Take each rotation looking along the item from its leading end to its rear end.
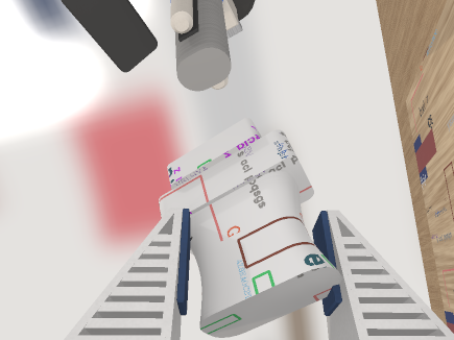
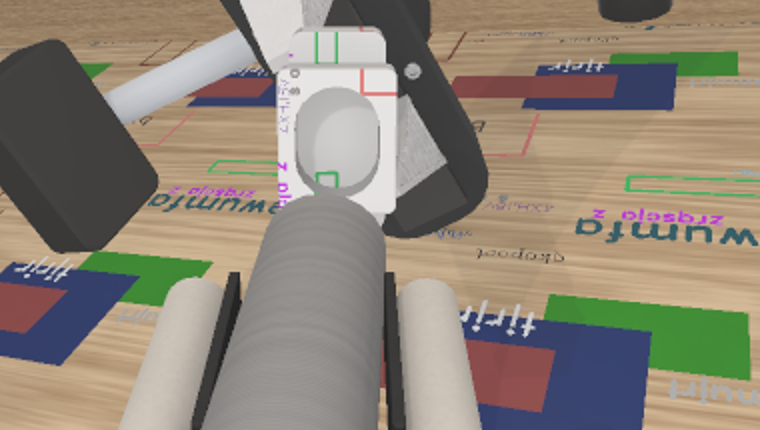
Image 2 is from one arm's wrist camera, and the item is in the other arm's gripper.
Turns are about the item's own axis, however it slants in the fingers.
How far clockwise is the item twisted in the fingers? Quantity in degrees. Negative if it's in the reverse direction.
30
